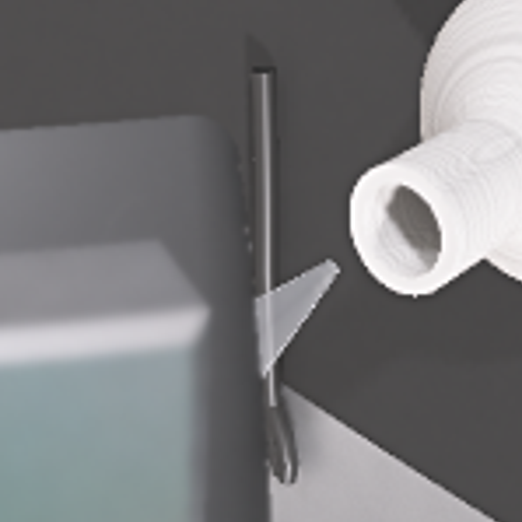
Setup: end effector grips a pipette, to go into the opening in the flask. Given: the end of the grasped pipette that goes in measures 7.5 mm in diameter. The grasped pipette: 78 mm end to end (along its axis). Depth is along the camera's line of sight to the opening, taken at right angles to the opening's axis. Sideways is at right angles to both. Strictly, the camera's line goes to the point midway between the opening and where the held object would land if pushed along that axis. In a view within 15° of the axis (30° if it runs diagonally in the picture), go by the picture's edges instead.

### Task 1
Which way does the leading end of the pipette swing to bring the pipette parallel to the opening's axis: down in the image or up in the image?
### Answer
down

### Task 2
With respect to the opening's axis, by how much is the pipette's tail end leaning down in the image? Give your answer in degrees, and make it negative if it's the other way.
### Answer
11

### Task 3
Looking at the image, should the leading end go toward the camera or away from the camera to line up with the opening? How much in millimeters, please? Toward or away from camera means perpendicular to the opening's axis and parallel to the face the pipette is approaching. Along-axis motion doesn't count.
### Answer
toward, 3.0 mm

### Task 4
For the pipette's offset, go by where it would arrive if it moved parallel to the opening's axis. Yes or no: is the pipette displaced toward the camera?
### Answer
No

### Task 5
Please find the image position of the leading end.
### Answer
(332, 267)

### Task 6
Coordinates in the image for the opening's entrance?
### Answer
(401, 231)

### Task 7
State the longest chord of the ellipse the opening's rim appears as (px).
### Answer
99 px

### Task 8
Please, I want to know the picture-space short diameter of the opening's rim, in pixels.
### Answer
73 px

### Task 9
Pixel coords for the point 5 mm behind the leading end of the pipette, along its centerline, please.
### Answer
(298, 296)

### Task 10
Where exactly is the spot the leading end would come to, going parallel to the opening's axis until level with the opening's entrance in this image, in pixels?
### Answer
(381, 239)
